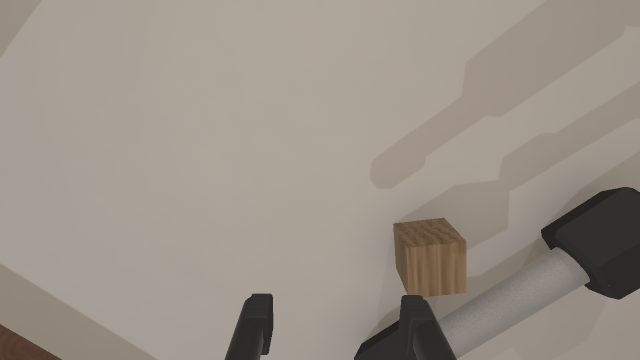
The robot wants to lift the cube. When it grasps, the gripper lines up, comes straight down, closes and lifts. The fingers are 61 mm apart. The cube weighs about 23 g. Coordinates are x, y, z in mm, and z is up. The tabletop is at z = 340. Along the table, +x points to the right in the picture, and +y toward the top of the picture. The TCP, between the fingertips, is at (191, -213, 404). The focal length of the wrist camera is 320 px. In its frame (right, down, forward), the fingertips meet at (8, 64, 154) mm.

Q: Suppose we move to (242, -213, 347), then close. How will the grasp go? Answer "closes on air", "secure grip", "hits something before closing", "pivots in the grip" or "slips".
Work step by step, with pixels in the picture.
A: Open fingertips: (364, 252) and (457, 253)
Their height above the table: 7 mm
Way in: clear.
The fingers overlap it by 26 mm from their tips.
Width at the pads: 33 mm
Once gripped, the pads press on it head-on.
Weight: about 23 g
Center of mass: (427, 256), 3 mm horizontally from the middle of where it's gripped
The pads can hold that.
Answer: secure grip

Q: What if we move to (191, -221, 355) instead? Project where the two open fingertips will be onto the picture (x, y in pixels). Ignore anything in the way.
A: (284, 268) and (379, 269)

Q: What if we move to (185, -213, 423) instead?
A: (255, 339) and (398, 341)
